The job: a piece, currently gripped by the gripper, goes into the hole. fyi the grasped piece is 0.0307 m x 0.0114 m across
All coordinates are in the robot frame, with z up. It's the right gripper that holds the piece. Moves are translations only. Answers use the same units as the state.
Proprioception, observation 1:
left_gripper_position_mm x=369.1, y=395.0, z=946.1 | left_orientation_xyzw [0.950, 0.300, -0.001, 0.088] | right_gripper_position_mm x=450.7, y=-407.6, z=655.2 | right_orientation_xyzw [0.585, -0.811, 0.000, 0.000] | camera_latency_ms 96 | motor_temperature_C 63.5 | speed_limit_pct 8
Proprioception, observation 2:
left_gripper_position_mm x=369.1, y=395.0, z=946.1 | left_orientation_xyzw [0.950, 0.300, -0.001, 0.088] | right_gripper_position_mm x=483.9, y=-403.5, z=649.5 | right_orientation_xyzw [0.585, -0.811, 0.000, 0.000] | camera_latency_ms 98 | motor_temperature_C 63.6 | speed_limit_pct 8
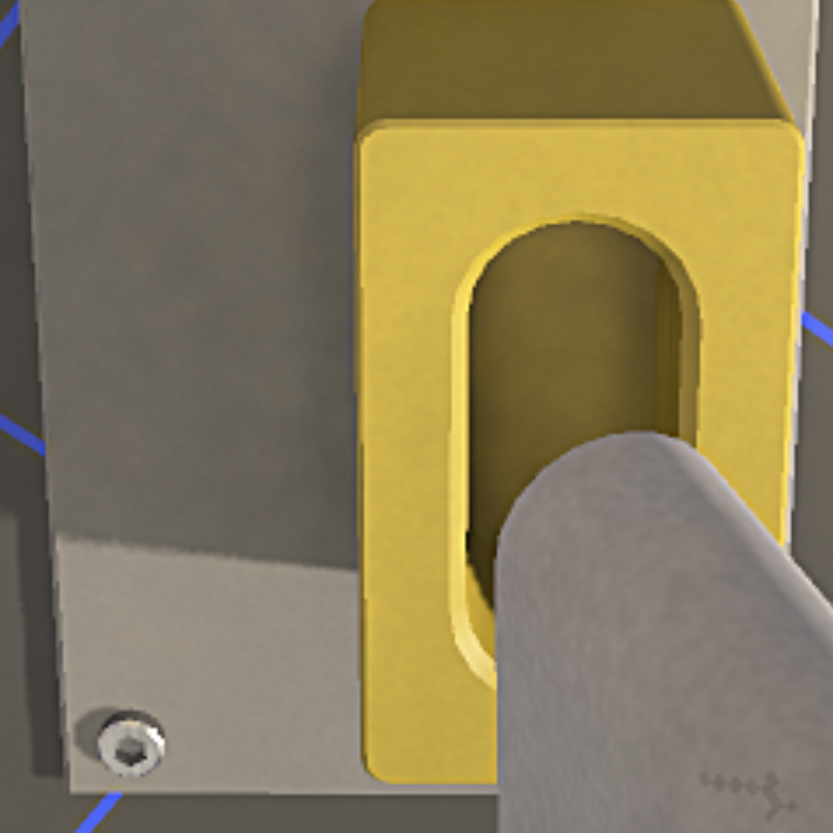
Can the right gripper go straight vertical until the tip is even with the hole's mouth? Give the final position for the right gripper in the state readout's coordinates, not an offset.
x=483.9, y=-403.5, z=622.3
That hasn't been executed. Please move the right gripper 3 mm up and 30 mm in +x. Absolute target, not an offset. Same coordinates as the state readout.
x=513.9, y=-403.5, z=652.5
